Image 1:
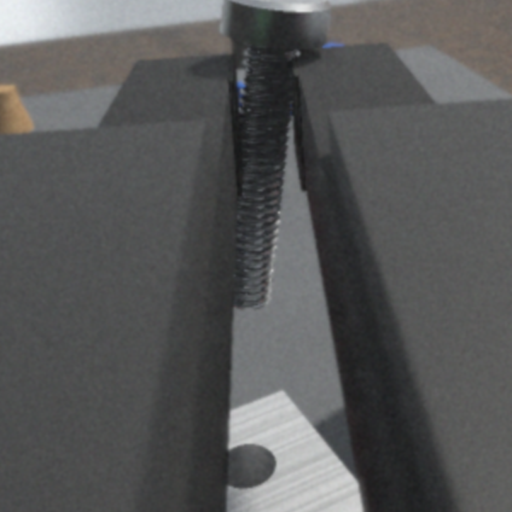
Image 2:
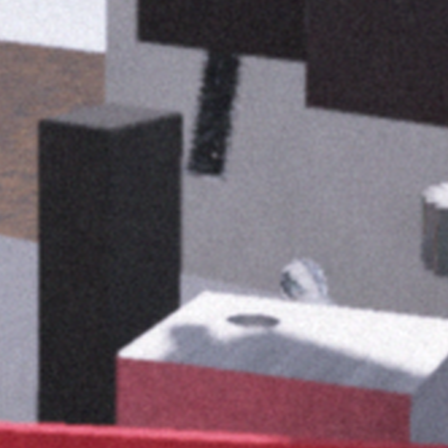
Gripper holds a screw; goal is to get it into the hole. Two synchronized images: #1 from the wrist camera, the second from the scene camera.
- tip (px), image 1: [245, 297]
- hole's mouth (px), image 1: [246, 465]
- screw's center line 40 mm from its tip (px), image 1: [272, 50]
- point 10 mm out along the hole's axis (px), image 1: [239, 409]
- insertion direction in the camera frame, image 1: [0.09, 0.95, 0.29]
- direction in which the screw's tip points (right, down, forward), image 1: [-0.10, 0.95, 0.30]
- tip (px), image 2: [205, 176]
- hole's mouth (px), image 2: [253, 320]
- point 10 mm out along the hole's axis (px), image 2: [254, 258]
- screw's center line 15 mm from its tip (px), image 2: [219, 84]
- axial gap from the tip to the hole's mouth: 20.8 mm
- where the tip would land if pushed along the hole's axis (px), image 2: [203, 302]
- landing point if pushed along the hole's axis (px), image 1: [257, 407]
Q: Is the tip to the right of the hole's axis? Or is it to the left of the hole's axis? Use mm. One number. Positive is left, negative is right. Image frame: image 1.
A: -2.7
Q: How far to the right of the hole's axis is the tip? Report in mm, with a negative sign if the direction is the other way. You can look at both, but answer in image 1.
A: 2.7
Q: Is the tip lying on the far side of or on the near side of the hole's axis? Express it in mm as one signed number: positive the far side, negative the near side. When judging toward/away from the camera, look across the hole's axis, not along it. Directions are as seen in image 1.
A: 12.4
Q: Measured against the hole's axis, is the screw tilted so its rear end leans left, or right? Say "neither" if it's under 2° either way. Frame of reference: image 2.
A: right
